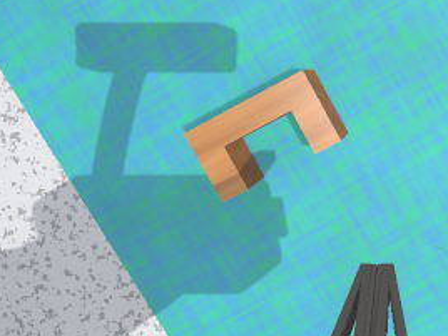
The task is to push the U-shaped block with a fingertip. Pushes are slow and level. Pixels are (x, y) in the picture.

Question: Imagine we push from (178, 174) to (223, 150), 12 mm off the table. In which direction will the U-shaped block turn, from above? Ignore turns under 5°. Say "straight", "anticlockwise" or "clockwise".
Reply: straight
